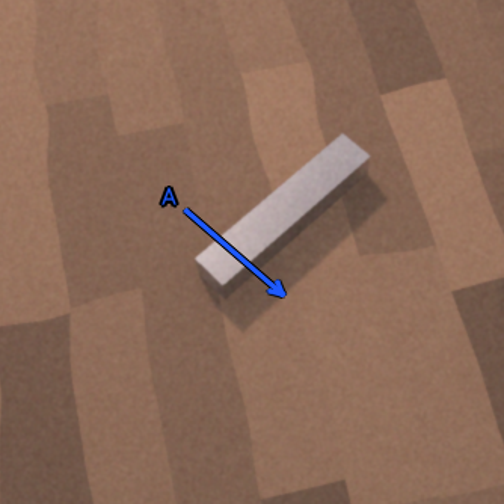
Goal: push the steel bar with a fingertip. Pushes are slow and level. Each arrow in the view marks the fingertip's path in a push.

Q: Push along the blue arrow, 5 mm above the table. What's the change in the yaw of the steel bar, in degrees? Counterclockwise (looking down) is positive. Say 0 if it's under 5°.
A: 40
